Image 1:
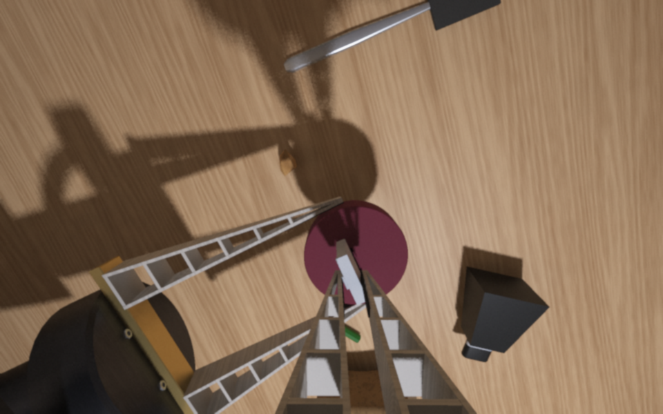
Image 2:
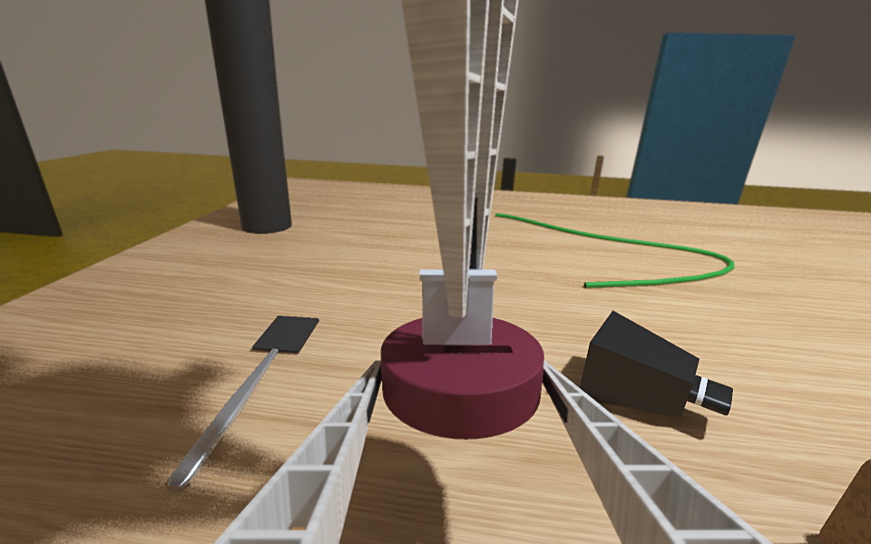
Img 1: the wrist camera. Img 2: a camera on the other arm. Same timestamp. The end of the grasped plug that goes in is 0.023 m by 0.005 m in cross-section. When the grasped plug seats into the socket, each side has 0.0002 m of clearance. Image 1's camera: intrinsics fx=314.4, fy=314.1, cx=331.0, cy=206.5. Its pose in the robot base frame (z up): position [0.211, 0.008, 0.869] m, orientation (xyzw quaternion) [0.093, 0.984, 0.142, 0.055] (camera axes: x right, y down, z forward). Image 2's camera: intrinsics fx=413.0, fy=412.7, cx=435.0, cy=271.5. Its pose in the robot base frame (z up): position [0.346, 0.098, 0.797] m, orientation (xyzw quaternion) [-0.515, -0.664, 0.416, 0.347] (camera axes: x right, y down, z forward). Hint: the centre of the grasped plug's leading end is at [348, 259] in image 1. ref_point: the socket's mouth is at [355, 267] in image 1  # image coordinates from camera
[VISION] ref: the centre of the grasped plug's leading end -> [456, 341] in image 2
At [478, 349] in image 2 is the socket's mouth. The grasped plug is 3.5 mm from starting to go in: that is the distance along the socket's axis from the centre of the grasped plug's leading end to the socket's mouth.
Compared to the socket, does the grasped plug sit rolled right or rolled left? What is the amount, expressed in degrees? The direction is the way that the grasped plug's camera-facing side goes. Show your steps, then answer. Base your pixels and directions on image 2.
Across its leading end, its midline runs from [422, 341] to [490, 341]
Matched to the socket, that would run from [422, 341] to [490, 341]
So it's rolled about 0°
Final answer: 0 deg

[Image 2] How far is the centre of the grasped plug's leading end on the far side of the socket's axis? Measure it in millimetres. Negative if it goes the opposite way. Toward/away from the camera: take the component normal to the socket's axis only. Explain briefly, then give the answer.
Image 2: leading end at [456, 341], socket at [478, 349]
Image 1: leading end at [348, 259], socket at [355, 267]
Let g be the gap along the axis, d the offset away from image 2's camera, and s the offset to the right in image 2
s ≈ -7.4 mm
In image 2 it looks 2.2 mm out along the axis: 0.88 g + 0.48 d + 0.01 s = 2.2
In image 1 it looks -2.7 mm across the axis (right is positive): 0.99 d + 0.15 s = -2.7
Solving: g = 3.5 mm, d = -1.6 mm
Final answer: -1.6

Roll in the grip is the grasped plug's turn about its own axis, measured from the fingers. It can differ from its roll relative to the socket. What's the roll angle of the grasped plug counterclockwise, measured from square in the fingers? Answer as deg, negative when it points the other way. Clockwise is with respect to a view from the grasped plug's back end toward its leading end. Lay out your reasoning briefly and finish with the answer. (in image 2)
Across its leading end, its midline runs from [422, 341] to [490, 341]
Square in the fingers, that would run from [426, 335] to [489, 348]
So it's rolled about 24° counterclockwise
Final answer: 24

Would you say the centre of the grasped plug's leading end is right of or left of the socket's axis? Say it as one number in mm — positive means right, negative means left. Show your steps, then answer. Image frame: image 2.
Leading end at [456, 341], socket at [478, 349]
Gap along the axis ≈ 3.5 mm
Pushed straight in, it lands at [456, 350]
Its miss has a component of 21.6 px left
Scale that way ≈ 2.92 px/mm
Offset = 21.6 / 2.92 = 7.4 mm
Final answer: -7.4
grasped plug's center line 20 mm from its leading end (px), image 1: [351, 275]
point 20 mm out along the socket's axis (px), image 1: [359, 284]
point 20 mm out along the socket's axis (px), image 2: [480, 295]
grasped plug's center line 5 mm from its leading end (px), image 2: [456, 328]
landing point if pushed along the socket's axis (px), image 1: [348, 256]

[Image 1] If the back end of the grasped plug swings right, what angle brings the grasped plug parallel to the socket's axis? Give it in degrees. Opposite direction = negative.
0
